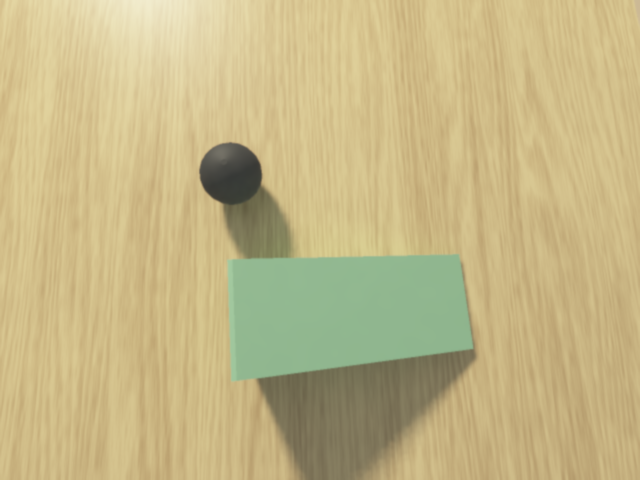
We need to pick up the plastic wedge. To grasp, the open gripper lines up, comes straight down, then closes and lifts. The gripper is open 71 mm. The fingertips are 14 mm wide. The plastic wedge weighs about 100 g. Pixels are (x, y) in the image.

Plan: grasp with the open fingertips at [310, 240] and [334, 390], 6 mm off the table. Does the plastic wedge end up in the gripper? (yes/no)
yes
